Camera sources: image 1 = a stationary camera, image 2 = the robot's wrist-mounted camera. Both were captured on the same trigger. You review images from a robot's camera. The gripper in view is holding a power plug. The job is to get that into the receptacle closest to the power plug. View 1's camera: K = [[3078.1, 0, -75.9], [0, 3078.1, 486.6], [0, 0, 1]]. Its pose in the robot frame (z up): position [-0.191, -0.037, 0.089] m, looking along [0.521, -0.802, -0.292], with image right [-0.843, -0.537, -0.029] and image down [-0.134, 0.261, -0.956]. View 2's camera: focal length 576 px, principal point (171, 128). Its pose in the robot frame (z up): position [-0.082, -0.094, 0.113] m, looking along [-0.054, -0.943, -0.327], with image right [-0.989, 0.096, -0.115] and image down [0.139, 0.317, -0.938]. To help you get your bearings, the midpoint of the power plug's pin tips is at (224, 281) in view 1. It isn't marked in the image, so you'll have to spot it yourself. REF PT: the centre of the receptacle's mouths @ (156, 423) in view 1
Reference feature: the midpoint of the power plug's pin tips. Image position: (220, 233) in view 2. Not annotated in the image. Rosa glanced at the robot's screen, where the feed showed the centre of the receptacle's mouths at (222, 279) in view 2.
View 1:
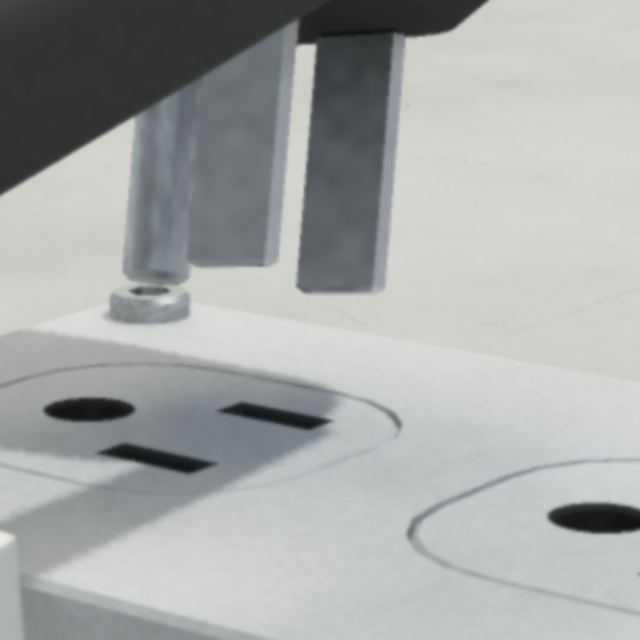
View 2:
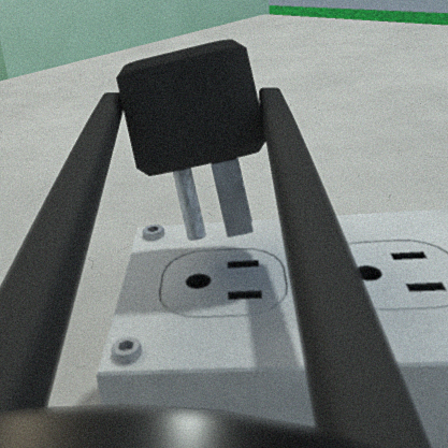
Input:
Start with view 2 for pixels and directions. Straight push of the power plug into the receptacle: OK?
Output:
Not yet. Swing the power plug's top 7° to the right and 19° nearer to the camera, pivoting on its lower end. Move the power plug 0.6 mm to the left and 7.2 mm nearer to the camera. Then slide it straight in.
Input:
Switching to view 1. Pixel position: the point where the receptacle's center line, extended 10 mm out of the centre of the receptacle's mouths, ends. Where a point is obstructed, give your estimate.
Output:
(155, 278)
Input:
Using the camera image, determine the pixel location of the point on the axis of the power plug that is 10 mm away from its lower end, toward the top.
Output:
(236, 135)
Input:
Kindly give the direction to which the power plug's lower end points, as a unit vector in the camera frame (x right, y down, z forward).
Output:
[-0.09, 1.00, -0.04]
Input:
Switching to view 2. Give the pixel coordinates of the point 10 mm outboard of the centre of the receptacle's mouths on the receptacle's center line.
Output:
(218, 243)
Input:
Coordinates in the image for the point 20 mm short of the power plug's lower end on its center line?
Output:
(202, 155)
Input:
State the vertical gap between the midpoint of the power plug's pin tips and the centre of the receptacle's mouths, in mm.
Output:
8.5
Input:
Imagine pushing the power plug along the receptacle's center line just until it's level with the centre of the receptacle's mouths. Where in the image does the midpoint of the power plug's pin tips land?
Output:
(223, 263)
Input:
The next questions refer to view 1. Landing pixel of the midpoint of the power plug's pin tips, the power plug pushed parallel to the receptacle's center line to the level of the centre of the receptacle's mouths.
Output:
(224, 401)
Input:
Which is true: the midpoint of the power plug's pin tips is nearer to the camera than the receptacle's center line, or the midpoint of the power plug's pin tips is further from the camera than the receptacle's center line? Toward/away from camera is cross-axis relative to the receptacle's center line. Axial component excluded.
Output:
Further
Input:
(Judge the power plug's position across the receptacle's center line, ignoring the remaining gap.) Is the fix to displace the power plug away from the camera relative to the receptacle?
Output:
No
